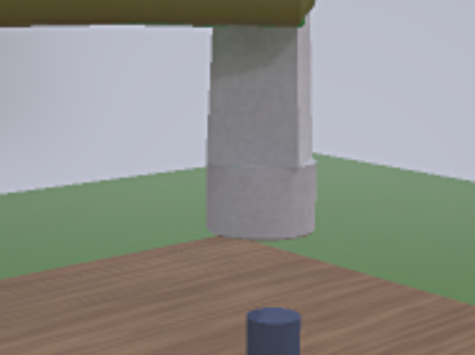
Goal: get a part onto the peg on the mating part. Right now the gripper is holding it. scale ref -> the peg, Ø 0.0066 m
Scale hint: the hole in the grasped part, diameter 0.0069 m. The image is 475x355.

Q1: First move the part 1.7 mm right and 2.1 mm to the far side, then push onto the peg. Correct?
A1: Not yet. That move goes the wrong way. Move the part 1.7 mm right and 2.1 mm to the near side. Then guide it straight on.
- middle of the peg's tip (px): (273, 315)
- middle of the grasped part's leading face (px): (260, 229)
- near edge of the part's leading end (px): (259, 241)
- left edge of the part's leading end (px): (206, 228)
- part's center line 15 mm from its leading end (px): (262, 102)
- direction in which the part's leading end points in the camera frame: [-0.02, 0.97, 0.25]
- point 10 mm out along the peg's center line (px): (275, 233)
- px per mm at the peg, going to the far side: 2.5
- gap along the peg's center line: 10.0 mm
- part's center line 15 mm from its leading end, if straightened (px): (262, 102)
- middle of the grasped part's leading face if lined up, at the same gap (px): (275, 233)
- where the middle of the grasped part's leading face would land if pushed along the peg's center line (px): (259, 310)
